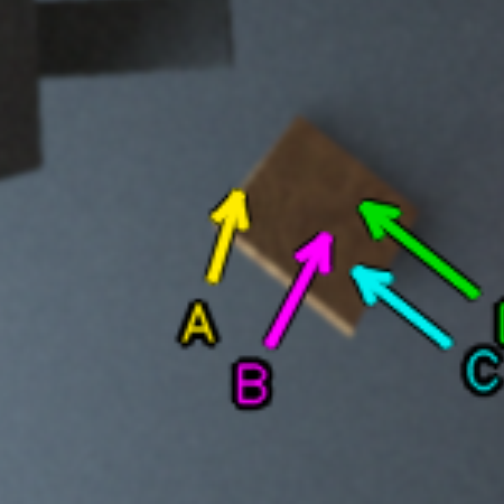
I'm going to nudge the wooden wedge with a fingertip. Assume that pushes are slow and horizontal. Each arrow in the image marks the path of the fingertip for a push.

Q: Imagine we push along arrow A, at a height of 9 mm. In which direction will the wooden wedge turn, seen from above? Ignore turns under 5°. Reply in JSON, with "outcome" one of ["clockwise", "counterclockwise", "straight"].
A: {"outcome": "clockwise"}
